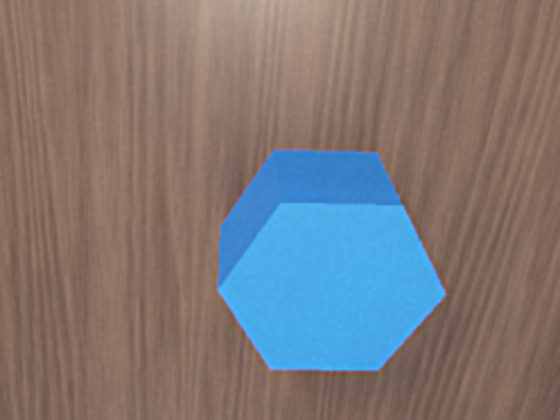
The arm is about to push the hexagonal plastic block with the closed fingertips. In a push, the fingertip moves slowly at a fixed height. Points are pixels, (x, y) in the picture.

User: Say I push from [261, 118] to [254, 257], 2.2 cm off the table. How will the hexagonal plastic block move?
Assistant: It slides, and turns counterclockwise by about 30° (seen from above).

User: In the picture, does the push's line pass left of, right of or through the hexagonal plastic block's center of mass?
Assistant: Left of it

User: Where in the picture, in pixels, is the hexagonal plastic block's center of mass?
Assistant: [324, 258]
